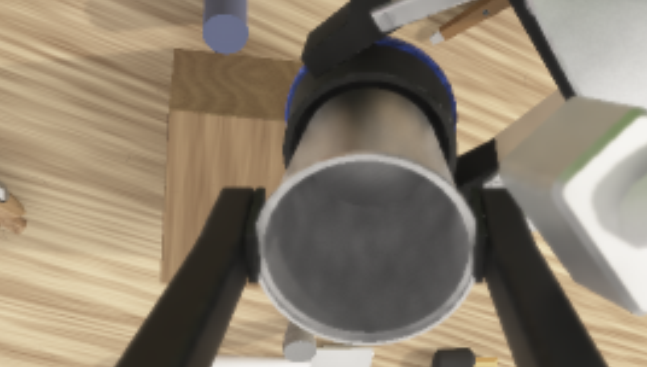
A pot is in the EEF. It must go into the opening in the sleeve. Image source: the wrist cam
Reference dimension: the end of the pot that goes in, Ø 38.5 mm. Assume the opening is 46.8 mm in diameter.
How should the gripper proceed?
It's lined up and straight, so guide it straight in.
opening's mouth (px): (370, 155)
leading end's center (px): (369, 150)
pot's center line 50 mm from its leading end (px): (366, 244)
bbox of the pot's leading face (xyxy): [303, 88, 435, 207]
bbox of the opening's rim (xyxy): [290, 80, 449, 223]
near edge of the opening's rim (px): (372, 80)
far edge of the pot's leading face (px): (368, 207)
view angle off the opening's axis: 27.0°
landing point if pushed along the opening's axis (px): (369, 147)
